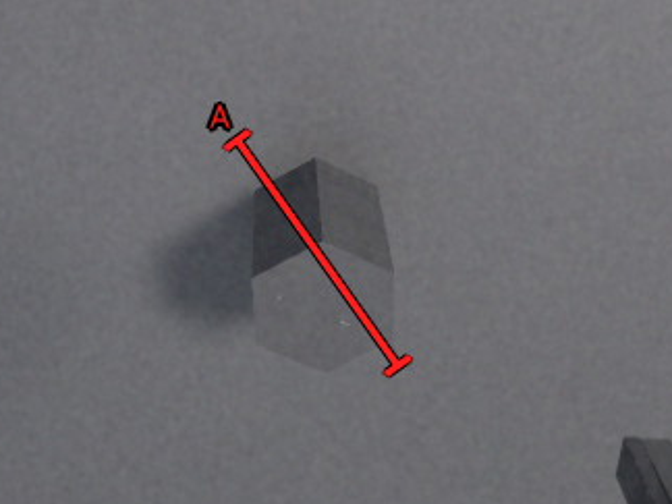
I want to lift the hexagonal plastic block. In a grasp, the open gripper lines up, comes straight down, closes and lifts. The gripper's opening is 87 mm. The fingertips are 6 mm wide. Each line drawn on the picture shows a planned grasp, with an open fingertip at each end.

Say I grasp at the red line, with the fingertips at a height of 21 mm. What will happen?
It's held firmly, and lifts cleanly.
